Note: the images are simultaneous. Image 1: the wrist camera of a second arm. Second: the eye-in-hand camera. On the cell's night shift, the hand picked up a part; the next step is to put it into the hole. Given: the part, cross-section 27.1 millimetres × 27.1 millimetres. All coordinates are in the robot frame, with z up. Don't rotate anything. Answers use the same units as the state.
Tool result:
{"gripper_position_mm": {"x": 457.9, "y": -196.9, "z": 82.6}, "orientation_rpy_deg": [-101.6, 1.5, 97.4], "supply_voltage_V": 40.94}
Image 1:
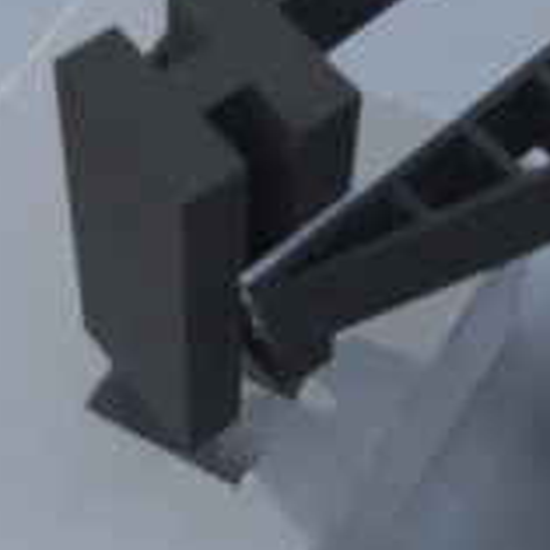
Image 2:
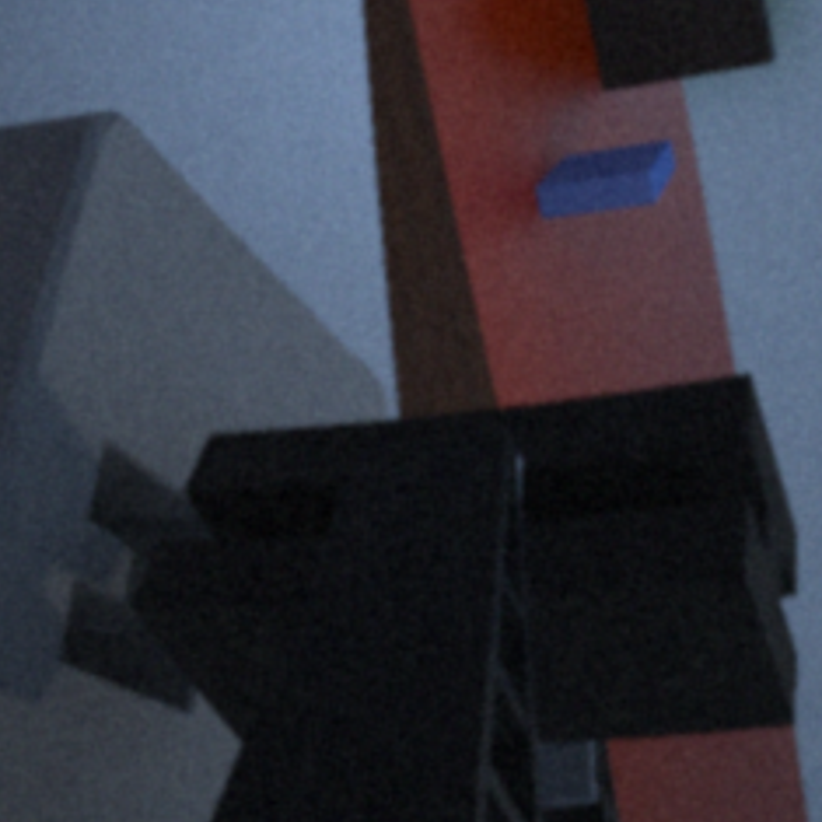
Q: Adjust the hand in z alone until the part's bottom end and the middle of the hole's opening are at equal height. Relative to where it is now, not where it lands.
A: {"x": 0.0, "y": 0.0, "z": -10.8}
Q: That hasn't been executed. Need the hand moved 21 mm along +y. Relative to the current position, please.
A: {"x": 0.0, "y": 21.0, "z": 0.0}
